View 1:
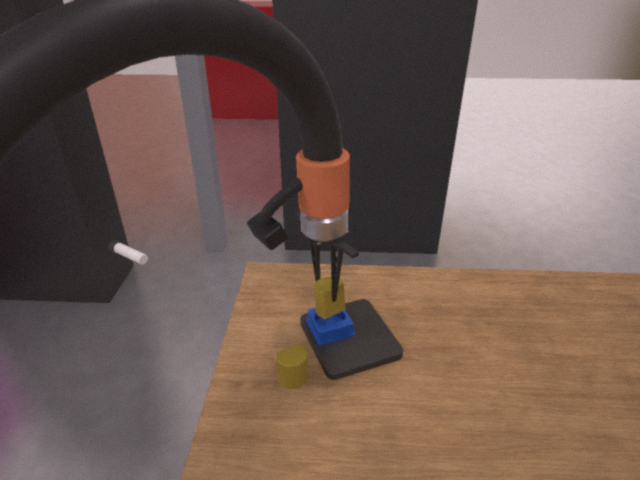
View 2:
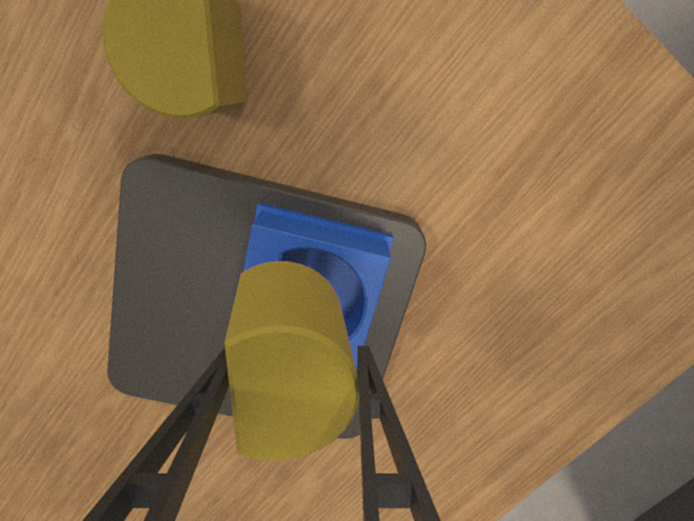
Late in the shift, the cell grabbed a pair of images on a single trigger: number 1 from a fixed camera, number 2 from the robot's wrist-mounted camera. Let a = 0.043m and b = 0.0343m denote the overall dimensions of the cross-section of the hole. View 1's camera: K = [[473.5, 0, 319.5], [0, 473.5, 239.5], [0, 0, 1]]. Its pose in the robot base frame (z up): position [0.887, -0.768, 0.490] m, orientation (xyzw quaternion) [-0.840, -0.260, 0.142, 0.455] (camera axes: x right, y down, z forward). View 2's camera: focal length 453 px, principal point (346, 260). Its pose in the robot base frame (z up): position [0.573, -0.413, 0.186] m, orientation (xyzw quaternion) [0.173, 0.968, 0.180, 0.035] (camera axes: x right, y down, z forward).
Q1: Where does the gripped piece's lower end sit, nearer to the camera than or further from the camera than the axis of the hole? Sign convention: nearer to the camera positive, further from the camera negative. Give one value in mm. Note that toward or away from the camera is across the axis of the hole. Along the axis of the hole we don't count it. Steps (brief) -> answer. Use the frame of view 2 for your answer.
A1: View 2: leading end at (280, 316), hole at (307, 303)
View 1: leading end at (330, 311), hole at (330, 316)
Let g be the gap along the axis, d the offset away from view 2's camera, and s the offset to the right in view 2
s ≈ -7.9 mm
In view 2 it looks 5.7 mm out along the axis: 0.46 g + 0.89 d + 0.05 s = 5.7
In view 1 it looks 7.5 mm out along the axis: 0.74 g + 0.25 d + 0.62 s = 7.5
Solving: g = 17.5 mm, d = -2.2 mm
So: 2.2
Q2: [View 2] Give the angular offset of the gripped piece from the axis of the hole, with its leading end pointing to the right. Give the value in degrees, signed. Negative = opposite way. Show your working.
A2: Leading end at (280, 316)
30 mm back along its center line: (279, 368)
If it were straight, that would be at (264, 369)
The difference has a component of 14.1 px to the right
At about 3.7 px/mm, that's 14.1 / 3.7 = 3.8 mm
Its back end leans asin(3.8 / 30) = 7° that way, so its leading end points to the left
So: -7
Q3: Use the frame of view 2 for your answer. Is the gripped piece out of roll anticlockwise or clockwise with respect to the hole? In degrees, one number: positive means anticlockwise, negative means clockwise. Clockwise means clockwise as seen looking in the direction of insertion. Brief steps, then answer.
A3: Across its leading end, its midline runs from (235, 319) to (324, 313)
Matched to the hole, that would run from (236, 309) to (323, 323)
So it's rolled about 14° anticlockwise
So: 14
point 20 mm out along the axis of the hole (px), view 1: (330, 305)
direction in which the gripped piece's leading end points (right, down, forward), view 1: [0.08, 0.89, 0.45]
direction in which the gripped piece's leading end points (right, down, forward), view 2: [-0.12, -0.36, 0.92]
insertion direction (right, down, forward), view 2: [0.01, -0.36, 0.93]
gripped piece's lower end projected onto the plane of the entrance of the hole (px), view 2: (287, 293)
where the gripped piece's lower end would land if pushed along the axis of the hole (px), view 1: (330, 320)
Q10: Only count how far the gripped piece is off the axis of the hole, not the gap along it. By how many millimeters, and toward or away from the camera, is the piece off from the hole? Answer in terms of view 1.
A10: 8.2 mm toward the camera.
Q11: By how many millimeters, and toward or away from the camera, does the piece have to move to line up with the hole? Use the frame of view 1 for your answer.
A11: 8.2 mm away from the camera.
